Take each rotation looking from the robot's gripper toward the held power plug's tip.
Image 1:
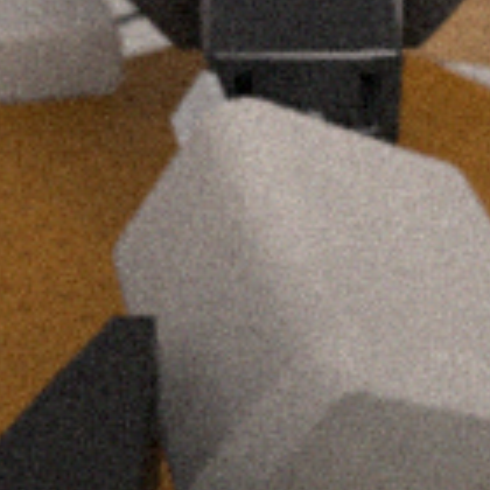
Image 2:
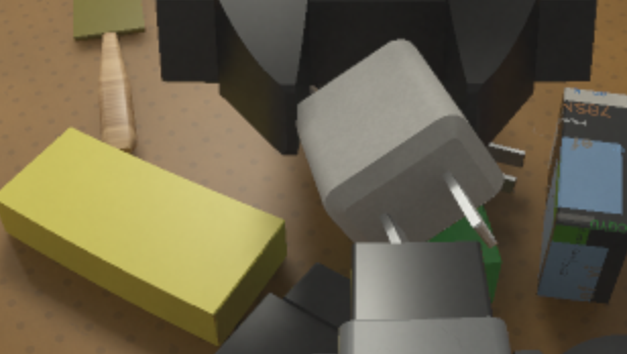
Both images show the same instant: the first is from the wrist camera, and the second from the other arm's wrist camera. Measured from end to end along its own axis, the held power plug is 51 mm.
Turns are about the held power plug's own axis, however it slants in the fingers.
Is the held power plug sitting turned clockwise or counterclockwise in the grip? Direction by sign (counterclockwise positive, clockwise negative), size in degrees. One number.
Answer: -32

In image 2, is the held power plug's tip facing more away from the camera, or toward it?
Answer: toward
